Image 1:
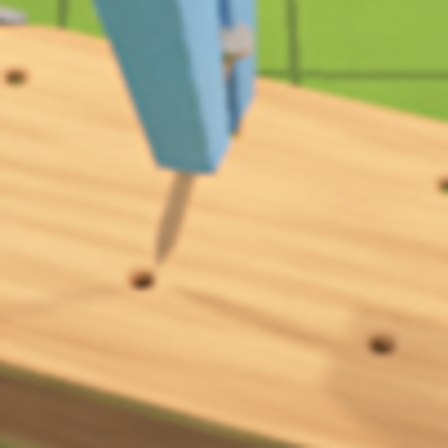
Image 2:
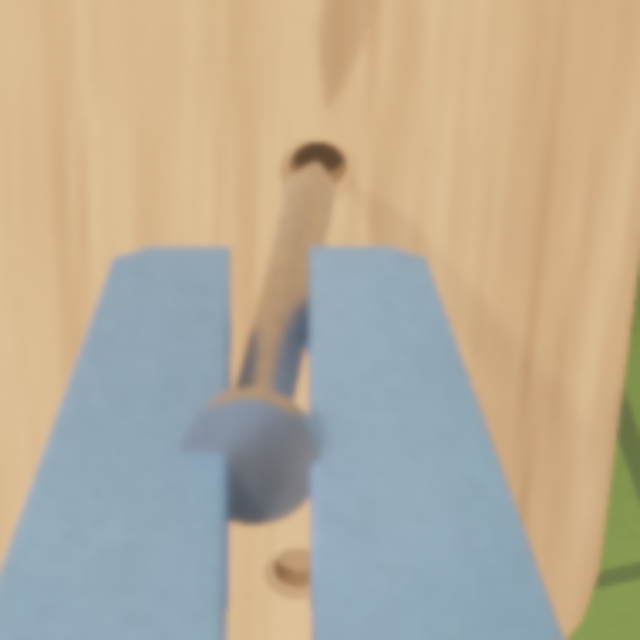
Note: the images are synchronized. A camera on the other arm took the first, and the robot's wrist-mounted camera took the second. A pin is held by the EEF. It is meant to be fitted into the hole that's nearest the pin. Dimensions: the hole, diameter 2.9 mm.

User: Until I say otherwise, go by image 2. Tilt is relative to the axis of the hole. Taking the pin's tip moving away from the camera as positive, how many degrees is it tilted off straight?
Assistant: 11°
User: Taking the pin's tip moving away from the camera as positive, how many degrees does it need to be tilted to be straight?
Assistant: -11°
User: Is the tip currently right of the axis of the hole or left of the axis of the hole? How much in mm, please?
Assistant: left, 0.1 mm
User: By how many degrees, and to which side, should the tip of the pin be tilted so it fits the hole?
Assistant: 4° to the left
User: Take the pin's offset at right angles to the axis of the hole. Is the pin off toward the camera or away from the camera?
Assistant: toward the camera
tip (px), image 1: [158, 265]
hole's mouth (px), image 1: [142, 277]
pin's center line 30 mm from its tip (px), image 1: [221, 55]
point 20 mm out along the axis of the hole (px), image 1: [143, 136]
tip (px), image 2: [316, 164]
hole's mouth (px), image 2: [318, 170]
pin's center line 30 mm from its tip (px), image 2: [256, 432]
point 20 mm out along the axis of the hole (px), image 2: [306, 409]
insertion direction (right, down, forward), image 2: [0.04, -0.57, 0.82]
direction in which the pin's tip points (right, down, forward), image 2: [0.10, -0.40, 0.91]
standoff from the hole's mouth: 2.2 mm
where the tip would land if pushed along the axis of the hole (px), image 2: [317, 141]
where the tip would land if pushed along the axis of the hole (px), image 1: [157, 280]
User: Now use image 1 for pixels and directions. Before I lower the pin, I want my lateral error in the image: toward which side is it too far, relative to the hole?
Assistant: The right.
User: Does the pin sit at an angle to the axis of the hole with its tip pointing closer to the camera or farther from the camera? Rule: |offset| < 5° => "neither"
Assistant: neither
